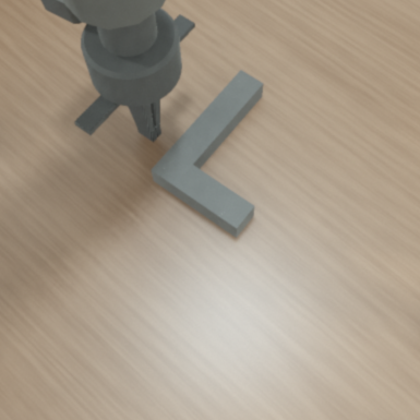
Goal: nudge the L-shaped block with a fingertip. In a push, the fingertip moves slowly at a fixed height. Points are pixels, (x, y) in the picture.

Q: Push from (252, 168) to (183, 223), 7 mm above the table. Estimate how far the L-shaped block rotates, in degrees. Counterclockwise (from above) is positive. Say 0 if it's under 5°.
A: -26

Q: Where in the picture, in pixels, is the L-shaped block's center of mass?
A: (210, 154)

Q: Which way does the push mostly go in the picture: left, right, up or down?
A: left
